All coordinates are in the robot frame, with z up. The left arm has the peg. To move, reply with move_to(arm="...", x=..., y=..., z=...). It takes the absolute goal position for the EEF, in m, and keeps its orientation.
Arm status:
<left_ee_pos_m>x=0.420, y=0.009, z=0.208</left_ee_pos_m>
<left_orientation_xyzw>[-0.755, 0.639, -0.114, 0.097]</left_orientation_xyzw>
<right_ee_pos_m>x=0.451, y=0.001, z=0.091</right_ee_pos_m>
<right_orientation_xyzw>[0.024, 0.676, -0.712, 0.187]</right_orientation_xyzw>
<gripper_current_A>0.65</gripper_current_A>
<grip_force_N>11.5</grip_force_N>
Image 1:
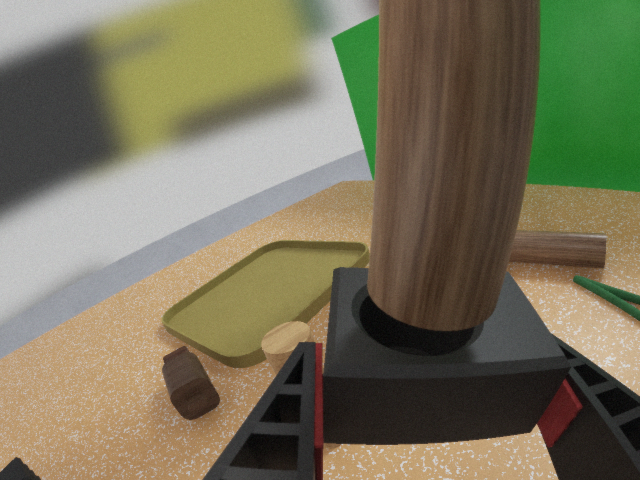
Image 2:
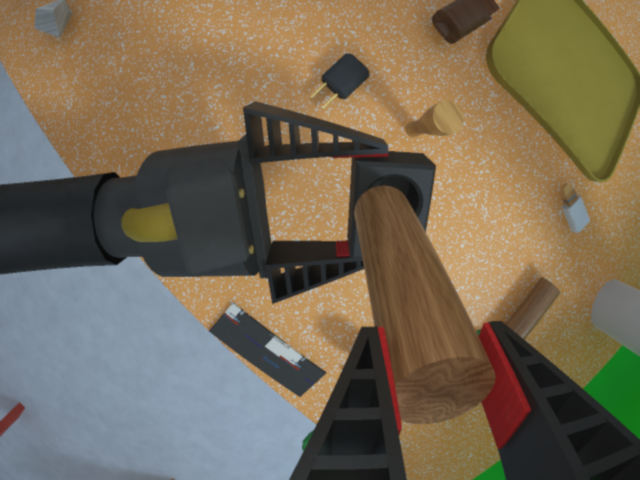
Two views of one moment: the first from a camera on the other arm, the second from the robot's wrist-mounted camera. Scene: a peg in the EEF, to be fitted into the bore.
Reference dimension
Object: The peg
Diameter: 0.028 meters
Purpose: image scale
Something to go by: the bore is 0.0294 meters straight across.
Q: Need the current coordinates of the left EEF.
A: x=0.420, y=0.009, z=0.208
